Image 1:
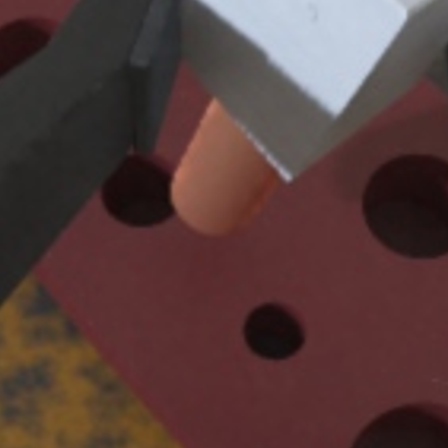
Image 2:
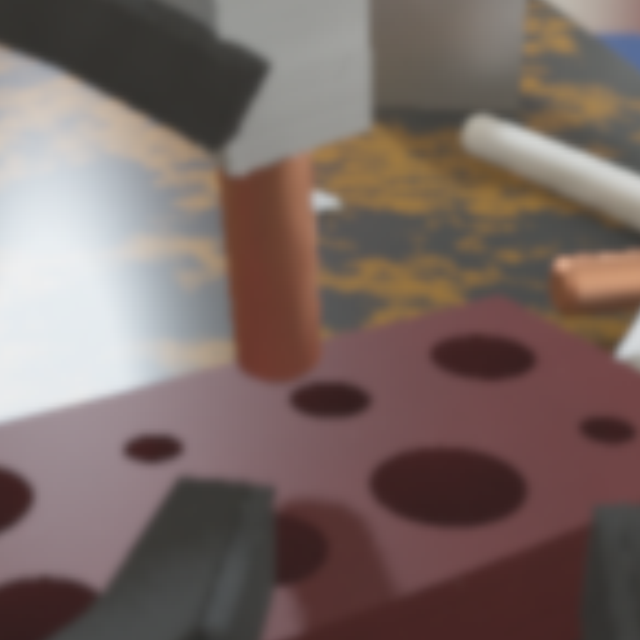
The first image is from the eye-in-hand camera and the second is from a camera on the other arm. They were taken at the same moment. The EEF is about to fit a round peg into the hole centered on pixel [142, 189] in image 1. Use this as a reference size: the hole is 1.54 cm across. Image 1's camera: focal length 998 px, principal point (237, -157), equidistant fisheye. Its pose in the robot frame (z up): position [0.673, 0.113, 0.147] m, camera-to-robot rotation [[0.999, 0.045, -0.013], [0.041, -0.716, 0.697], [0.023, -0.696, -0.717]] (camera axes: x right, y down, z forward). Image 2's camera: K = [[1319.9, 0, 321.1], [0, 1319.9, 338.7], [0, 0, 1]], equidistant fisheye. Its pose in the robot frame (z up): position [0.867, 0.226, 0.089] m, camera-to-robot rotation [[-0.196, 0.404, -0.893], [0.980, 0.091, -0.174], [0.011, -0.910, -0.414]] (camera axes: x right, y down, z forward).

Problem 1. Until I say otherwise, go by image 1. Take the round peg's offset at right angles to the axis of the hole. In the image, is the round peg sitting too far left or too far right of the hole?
Right
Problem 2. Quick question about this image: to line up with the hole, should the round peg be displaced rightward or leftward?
It should be displaced leftward.
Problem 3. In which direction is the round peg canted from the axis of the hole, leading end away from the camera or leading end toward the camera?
Away
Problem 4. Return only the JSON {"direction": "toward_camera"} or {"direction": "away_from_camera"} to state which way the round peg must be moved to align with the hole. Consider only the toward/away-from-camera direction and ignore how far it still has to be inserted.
{"direction": "away_from_camera"}
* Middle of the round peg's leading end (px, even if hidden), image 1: (212, 198)
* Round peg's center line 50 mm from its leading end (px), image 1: (301, 50)
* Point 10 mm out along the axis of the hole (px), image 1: (138, 166)
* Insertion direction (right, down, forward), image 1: [-0.02, 0.70, 0.72]
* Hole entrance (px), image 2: (330, 399)
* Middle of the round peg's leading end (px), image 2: (278, 364)
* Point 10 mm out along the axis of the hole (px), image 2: (331, 349)
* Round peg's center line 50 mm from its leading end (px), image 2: (259, 100)
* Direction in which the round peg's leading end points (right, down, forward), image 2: [0.04, 0.80, 0.60]
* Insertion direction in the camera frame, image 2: [-0.01, 0.91, 0.41]
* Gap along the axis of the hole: 12.6 mm
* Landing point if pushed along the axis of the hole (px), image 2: (279, 429)
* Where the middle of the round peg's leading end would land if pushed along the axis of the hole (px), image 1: (212, 226)
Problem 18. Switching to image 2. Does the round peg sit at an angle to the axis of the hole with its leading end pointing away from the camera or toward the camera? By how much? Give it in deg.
Away, 12.5°
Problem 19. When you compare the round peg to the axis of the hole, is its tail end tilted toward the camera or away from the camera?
Toward
